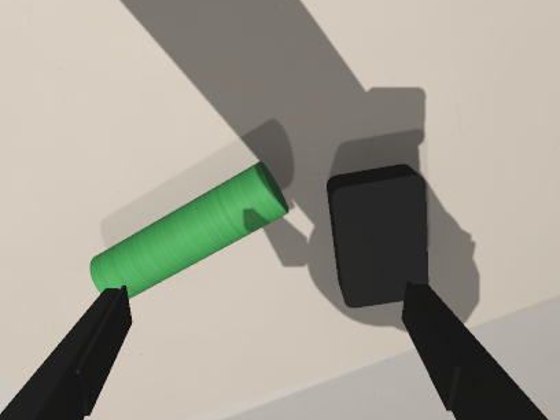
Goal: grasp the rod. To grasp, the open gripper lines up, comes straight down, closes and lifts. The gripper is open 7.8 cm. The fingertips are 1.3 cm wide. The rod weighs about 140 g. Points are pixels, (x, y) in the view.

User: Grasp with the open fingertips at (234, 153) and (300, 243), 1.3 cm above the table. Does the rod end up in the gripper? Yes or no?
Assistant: Yes
